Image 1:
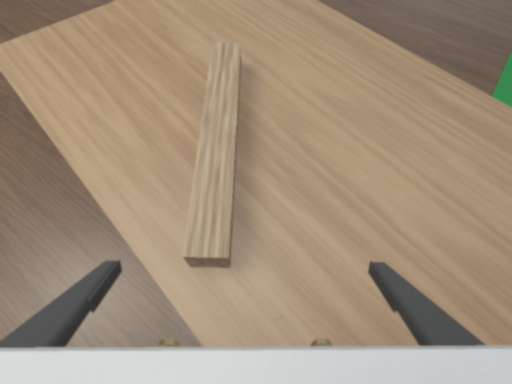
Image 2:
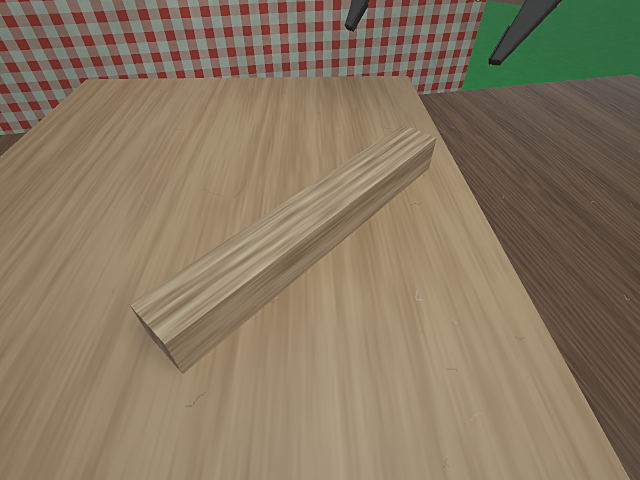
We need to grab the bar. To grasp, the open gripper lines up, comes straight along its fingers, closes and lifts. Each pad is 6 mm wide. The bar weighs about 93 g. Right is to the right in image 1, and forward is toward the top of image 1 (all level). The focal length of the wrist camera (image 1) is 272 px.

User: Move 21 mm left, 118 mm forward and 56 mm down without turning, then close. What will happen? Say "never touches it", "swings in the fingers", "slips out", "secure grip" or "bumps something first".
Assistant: secure grip

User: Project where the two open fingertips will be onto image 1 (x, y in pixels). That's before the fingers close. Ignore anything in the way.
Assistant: (157, 135) and (286, 137)

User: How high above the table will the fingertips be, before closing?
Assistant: 19 mm

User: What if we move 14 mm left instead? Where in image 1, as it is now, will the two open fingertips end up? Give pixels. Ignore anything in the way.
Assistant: (88, 265) and (337, 266)

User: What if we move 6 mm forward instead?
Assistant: (124, 251) and (365, 252)
